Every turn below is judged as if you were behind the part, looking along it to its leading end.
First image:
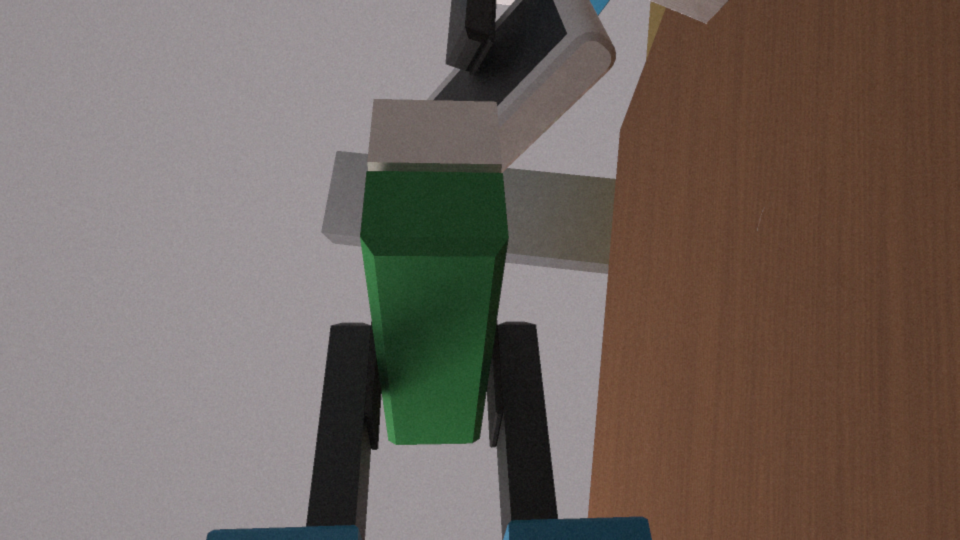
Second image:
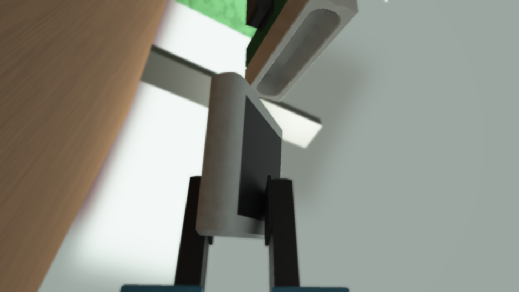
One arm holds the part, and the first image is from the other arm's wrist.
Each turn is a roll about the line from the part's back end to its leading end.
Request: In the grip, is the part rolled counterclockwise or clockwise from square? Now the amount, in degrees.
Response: counterclockwise, 20°

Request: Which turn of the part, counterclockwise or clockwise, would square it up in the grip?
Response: clockwise

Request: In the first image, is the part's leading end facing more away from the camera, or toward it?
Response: toward
